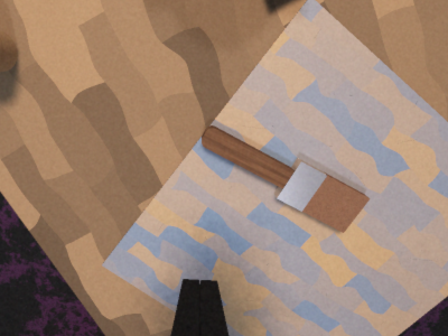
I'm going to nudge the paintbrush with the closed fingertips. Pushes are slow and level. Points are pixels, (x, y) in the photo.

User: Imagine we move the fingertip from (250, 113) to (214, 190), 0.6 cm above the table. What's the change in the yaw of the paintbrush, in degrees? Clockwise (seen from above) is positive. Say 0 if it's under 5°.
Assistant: -33
